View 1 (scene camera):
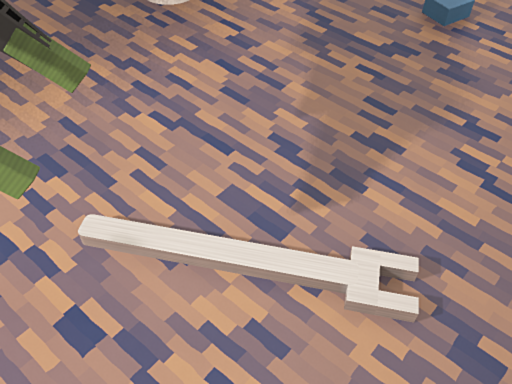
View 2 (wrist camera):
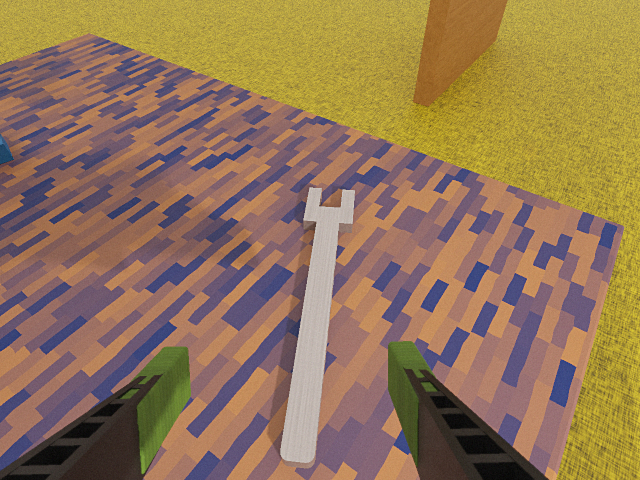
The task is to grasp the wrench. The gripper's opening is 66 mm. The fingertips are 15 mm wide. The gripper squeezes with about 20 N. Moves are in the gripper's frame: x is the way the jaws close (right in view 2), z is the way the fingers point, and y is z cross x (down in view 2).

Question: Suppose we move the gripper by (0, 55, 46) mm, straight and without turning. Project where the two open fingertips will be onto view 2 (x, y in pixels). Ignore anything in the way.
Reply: (227, 440) and (370, 437)

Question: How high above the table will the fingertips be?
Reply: 16 mm

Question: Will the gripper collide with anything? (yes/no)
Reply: no
